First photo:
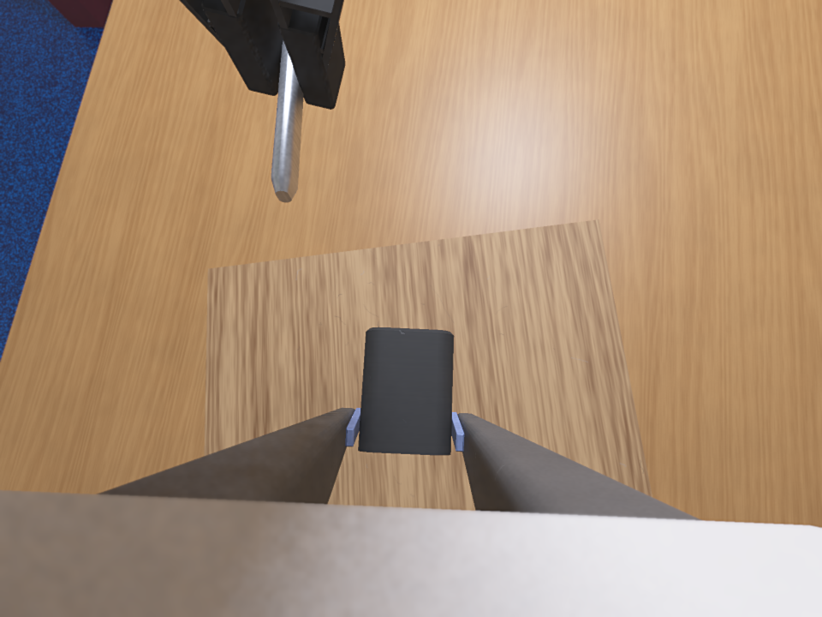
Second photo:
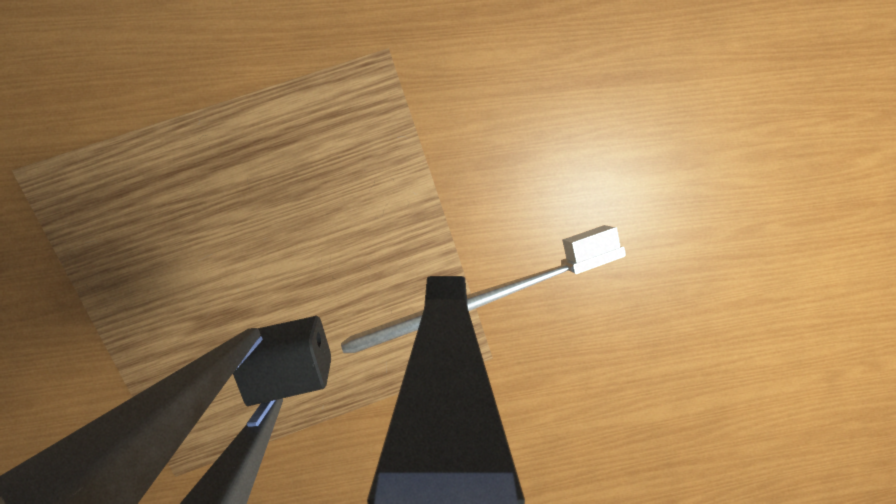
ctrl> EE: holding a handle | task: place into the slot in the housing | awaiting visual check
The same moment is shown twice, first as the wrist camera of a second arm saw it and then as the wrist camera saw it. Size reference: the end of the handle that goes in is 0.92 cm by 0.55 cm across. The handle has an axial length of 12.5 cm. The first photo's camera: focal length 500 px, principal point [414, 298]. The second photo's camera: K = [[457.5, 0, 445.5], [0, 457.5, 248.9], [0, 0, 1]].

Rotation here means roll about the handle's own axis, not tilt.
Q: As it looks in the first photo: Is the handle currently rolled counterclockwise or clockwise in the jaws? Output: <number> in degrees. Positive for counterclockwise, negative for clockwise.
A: 12
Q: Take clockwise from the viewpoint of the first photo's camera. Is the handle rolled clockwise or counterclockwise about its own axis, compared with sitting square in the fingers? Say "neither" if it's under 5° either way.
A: Counterclockwise
